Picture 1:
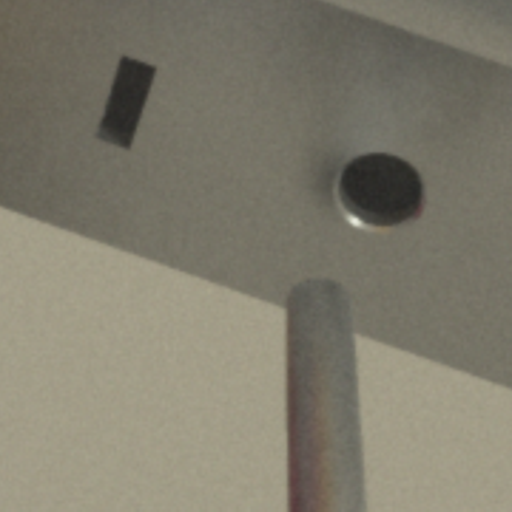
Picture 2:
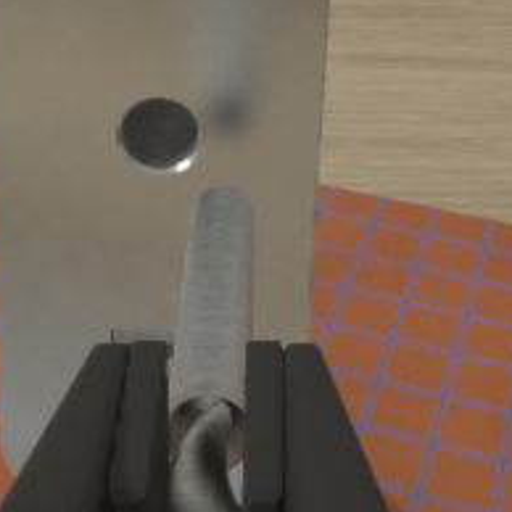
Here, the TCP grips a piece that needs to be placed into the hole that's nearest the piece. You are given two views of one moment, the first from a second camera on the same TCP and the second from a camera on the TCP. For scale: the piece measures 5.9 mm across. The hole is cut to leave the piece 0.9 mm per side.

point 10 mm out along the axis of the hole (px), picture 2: [150, 191]
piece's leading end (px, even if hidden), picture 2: [223, 212]
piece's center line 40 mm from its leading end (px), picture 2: [204, 485]
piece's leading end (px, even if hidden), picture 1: [318, 300]
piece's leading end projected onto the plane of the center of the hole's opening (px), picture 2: [225, 163]

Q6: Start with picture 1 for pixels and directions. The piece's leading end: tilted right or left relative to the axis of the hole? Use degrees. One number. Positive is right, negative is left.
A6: -8.3
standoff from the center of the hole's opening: 8.9 mm
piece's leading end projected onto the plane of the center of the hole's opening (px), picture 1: [329, 240]

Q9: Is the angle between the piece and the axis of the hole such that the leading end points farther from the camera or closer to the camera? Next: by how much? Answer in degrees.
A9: closer, 1.4°

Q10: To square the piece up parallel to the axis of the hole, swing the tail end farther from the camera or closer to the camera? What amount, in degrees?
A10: closer, 1.4°
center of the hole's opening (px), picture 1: [379, 193]
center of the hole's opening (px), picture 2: [159, 136]

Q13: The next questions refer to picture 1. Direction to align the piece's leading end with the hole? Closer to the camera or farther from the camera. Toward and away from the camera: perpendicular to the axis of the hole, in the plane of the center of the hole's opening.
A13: closer

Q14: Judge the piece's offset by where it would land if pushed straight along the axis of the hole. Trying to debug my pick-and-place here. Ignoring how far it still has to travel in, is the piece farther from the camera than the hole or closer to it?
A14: Farther
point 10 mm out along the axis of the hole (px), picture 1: [371, 259]

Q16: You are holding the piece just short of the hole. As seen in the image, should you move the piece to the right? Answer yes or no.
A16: Yes

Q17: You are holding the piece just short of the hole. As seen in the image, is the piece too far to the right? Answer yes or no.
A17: No
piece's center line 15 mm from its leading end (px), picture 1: [324, 429]
